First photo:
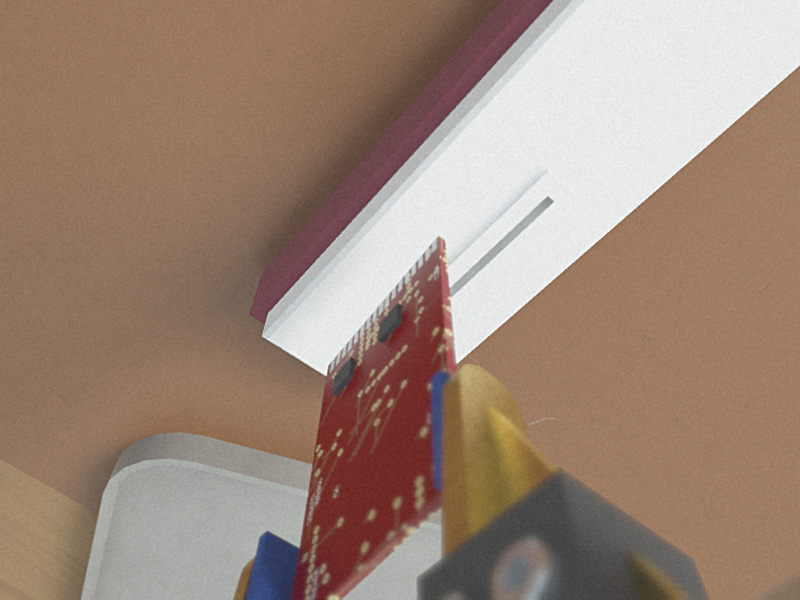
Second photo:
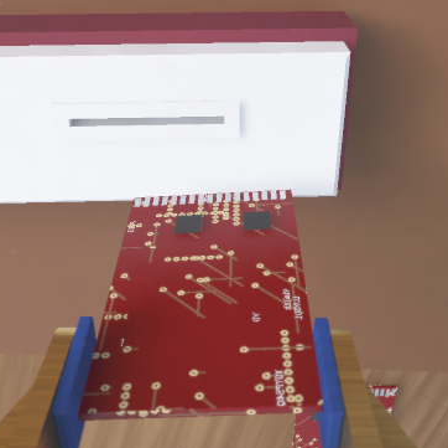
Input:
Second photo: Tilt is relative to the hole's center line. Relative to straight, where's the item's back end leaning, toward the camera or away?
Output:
It's leaning away from the camera.

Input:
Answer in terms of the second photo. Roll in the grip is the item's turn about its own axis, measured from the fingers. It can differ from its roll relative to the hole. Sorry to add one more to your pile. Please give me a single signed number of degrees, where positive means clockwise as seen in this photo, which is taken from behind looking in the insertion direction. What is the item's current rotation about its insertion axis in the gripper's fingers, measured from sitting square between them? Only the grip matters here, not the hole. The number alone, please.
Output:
-4

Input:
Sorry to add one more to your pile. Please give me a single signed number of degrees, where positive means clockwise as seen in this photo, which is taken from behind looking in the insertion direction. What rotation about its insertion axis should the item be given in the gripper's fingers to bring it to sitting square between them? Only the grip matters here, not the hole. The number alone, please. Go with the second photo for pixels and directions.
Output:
4

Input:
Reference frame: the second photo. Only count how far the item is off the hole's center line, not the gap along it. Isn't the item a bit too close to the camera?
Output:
No

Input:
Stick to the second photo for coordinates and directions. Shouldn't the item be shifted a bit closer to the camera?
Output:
Yes

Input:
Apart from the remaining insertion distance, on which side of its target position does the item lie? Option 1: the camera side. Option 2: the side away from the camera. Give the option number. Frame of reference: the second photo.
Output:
2

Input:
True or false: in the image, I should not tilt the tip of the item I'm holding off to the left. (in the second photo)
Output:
False

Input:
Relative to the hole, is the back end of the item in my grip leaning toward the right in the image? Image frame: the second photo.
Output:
No

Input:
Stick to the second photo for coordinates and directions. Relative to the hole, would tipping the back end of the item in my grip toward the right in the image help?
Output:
Yes

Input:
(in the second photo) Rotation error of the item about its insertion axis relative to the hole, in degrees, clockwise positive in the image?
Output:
-4

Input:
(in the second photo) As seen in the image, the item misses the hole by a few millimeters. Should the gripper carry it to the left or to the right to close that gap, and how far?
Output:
To the left, 15.8 mm

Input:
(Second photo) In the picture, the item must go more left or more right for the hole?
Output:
More left
